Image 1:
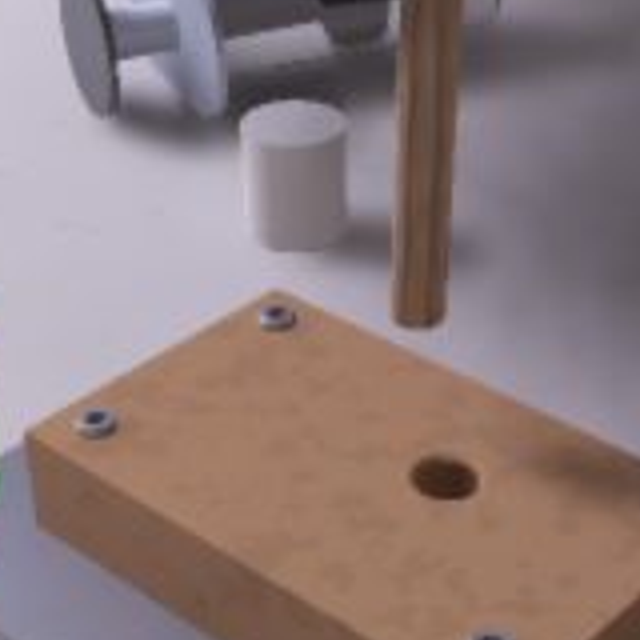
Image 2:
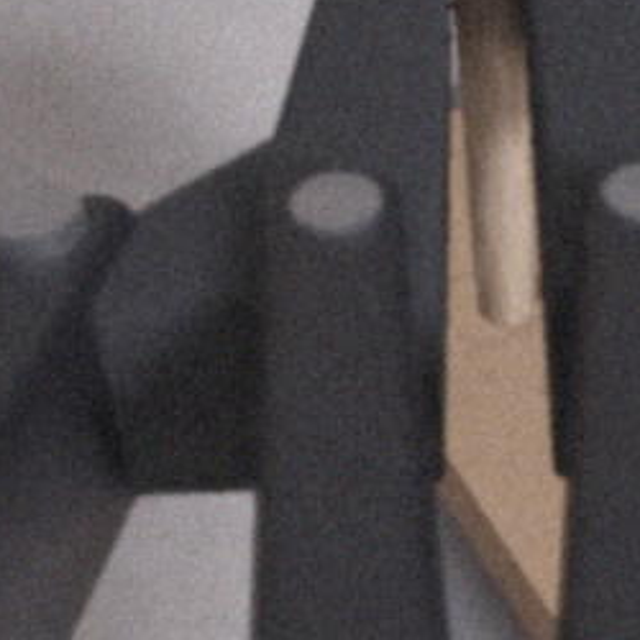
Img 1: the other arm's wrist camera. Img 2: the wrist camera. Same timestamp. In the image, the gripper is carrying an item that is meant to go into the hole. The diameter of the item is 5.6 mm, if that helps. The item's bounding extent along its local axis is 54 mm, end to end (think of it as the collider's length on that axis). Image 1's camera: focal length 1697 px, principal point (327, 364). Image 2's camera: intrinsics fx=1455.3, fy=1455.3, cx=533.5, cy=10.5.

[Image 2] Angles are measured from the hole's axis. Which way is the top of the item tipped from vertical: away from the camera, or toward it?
away

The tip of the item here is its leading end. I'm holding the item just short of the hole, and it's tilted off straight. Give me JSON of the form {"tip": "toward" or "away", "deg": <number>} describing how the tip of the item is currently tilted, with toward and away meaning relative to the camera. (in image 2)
{"tip": "toward", "deg": 2}

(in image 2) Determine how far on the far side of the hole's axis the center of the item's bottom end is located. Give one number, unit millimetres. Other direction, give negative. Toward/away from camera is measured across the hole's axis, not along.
-10.2
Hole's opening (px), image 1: (447, 476)
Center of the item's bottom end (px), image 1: (417, 315)
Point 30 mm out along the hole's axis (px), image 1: (455, 214)
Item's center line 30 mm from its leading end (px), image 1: (430, 41)
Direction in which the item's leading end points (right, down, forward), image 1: [-0.01, 0.82, 0.58]
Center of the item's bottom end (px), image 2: (504, 301)
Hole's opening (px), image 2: (505, 287)
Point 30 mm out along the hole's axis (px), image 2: (500, 109)
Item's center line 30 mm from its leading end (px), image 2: (493, 91)
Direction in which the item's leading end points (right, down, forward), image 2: [0.02, 0.72, 0.69]
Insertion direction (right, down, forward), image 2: [0.00, 0.70, 0.72]
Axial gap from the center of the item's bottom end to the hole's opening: 13.1 mm
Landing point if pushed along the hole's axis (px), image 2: (506, 370)
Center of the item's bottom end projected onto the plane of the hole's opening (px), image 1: (415, 420)
